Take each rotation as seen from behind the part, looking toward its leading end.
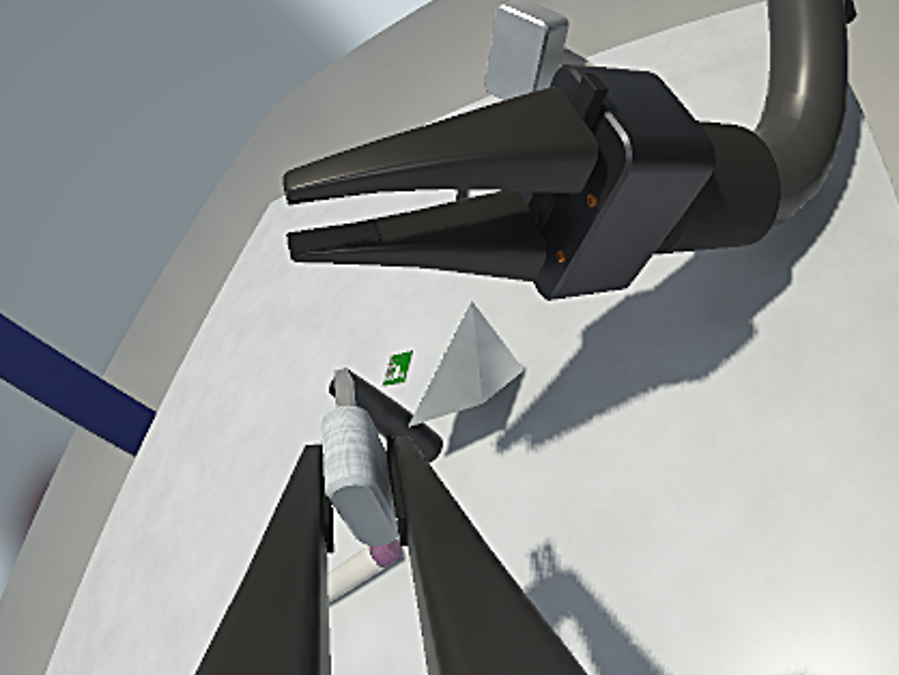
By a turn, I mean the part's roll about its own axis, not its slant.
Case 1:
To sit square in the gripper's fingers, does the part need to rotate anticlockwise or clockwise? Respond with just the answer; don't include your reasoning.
clockwise
